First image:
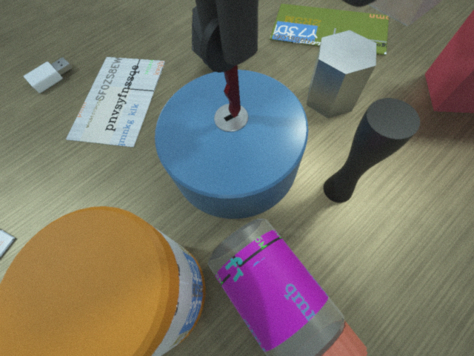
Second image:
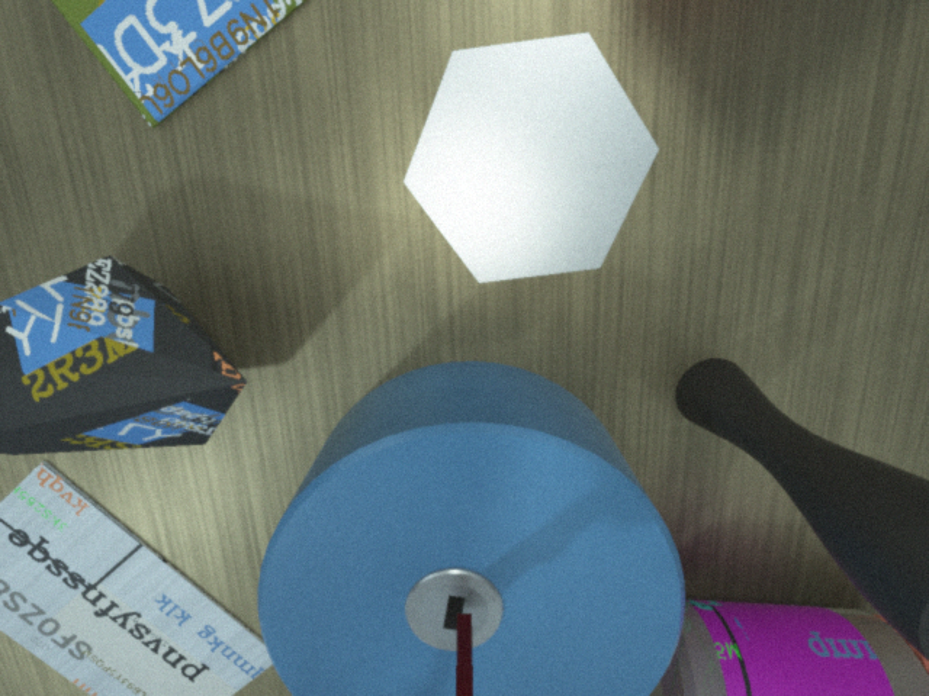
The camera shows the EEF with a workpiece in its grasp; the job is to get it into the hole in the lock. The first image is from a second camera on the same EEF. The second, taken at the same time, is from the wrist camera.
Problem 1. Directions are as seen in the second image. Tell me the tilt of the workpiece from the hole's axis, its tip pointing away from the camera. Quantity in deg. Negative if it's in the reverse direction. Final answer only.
0
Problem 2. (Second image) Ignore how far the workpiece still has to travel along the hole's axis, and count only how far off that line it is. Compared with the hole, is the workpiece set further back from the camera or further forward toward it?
Further forward
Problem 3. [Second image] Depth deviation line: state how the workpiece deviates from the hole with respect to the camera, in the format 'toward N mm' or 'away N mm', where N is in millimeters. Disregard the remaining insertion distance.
toward 0.9 mm
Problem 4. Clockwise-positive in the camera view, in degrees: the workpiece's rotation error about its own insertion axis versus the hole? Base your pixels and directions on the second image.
-9°
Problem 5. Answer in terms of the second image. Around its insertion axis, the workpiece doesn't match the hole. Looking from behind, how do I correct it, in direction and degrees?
Clockwise by 9°
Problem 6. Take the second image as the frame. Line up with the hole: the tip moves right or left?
Left
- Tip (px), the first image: (234,115)
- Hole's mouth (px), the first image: (231,116)
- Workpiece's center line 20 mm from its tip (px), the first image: (231,89)
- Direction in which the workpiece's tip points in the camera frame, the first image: [0.06, 0.41, 0.91]
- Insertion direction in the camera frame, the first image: [0.06, 0.41, 0.91]
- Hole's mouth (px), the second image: (454,613)
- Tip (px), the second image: (464,617)
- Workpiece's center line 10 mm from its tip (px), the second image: (464,662)
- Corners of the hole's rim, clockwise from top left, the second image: (448,595), (465,597), (459,630), (442,628)
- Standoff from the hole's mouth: 2.2 mm
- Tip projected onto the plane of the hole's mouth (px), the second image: (464,609)
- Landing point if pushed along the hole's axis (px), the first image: (234,117)
